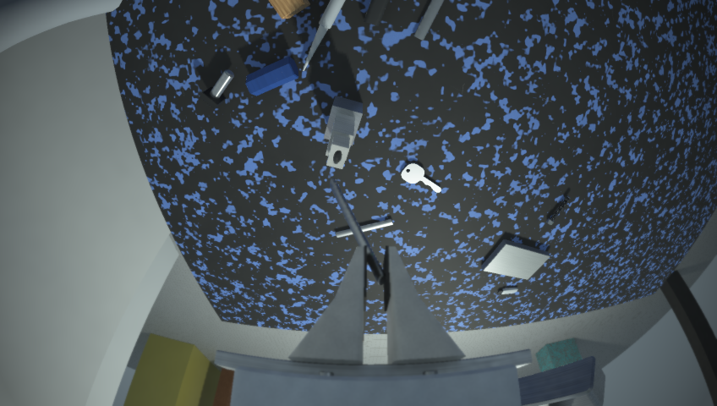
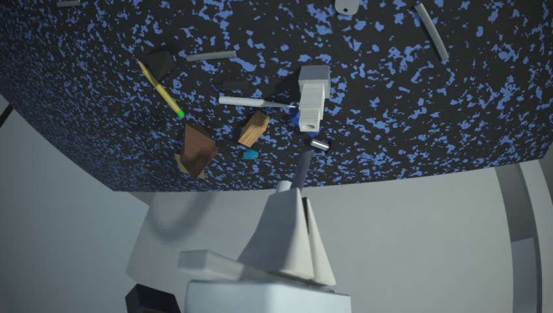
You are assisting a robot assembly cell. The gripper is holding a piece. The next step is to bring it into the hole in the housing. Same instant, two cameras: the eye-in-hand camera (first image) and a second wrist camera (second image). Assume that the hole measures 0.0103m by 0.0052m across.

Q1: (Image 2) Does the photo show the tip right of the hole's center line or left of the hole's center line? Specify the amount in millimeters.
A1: Right, 2 mm
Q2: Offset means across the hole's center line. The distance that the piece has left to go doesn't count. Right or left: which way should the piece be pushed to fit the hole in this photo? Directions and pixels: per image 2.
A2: It should be pushed to the left.
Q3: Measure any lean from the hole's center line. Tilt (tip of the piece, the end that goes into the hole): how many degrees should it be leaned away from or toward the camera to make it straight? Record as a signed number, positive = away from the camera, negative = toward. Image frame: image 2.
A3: -23°
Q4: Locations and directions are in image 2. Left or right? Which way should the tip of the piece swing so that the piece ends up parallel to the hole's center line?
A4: Left
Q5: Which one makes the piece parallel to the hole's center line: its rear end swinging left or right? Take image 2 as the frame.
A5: Right
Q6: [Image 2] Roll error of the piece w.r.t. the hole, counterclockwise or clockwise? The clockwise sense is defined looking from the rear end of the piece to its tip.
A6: Counterclockwise
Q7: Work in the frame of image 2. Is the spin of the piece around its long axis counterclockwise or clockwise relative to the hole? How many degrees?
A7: Counterclockwise, 17 degrees
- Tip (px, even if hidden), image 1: (332, 183)
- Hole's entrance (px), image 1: (337, 157)
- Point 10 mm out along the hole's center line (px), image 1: (336, 164)
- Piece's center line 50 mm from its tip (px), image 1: (367, 250)
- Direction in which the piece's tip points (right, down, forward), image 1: [-0.37, -0.66, 0.66]
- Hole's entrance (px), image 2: (308, 127)
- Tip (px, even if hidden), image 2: (307, 153)
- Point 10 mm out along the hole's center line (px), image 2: (307, 136)
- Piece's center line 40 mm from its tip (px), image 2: (297, 184)
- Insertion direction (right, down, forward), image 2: [0.21, -0.81, 0.54]
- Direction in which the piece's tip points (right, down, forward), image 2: [0.27, -0.51, 0.82]
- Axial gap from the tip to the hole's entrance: 27 mm
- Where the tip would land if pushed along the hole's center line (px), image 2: (311, 127)
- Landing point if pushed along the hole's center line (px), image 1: (336, 160)
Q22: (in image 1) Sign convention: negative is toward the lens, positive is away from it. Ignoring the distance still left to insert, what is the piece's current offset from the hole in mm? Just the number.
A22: 2
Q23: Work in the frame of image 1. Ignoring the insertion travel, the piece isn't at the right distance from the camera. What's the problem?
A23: It's too far from the camera.
